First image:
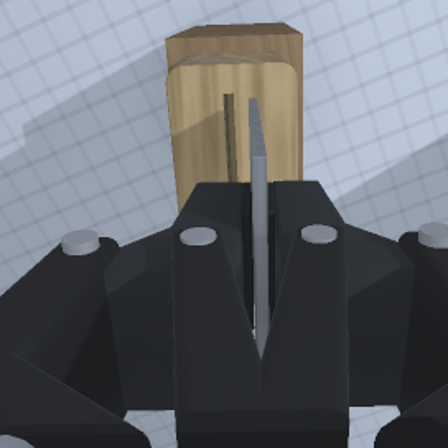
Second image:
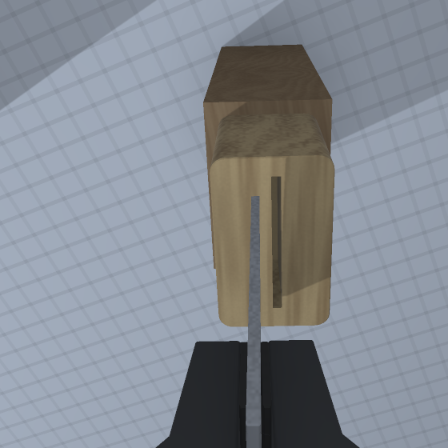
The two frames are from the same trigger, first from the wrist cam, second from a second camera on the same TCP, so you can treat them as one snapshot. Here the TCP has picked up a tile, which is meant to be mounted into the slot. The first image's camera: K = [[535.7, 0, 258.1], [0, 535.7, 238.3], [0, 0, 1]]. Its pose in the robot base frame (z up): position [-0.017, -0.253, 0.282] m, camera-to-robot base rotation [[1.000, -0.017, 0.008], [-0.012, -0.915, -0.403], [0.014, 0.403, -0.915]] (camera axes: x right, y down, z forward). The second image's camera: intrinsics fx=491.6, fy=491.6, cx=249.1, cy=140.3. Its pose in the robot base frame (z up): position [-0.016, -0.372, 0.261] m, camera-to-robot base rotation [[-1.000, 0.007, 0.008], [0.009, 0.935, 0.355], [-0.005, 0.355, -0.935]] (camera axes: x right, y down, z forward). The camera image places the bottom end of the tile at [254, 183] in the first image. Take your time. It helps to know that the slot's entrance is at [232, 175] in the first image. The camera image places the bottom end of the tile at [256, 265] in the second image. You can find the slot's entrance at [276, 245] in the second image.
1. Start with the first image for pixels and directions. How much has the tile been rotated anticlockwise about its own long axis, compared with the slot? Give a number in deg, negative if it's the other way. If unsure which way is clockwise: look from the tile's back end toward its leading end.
-1
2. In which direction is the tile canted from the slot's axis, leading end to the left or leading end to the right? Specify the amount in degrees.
0 degrees
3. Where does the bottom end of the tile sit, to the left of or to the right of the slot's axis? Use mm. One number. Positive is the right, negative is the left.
5.8
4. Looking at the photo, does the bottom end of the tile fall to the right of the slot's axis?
Yes
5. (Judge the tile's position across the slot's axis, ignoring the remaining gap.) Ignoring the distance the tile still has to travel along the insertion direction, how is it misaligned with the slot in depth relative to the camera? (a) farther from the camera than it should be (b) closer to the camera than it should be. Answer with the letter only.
b
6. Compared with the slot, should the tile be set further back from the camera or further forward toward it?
Further back
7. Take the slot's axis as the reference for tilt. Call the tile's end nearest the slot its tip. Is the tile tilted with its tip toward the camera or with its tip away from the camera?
It's tilted 2° with its tip away from the camera.
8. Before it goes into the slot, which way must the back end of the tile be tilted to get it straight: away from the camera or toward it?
The back end must be tilted 2° away from the camera.
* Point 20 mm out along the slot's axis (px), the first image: [229, 200]
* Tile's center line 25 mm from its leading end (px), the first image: [256, 215]
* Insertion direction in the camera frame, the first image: [-0.01, -0.40, 0.92]
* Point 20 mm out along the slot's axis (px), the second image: [280, 291]
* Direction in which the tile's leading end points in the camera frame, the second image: [0.02, -0.39, 0.92]
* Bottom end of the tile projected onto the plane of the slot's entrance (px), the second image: [256, 247]
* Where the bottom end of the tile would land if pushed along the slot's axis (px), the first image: [254, 173]
